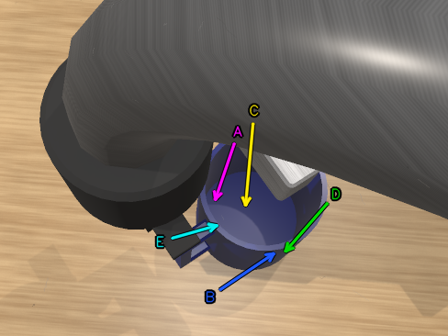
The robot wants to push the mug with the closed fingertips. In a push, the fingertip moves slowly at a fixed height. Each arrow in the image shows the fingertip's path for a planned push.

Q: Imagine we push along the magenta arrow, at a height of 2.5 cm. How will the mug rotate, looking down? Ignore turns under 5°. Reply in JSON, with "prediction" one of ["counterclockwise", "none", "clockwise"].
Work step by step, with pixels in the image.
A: The push goes from [234, 143] to [215, 199].
In the image, it goes mostly down.
The center of mass is at [247, 211]. Projected to the push's height, it's at [244, 216].
The push's line passes left of the center of mass.
Pushing down, left of the center of mass, turns it counterclockwise.
Answer: {"prediction": "counterclockwise"}
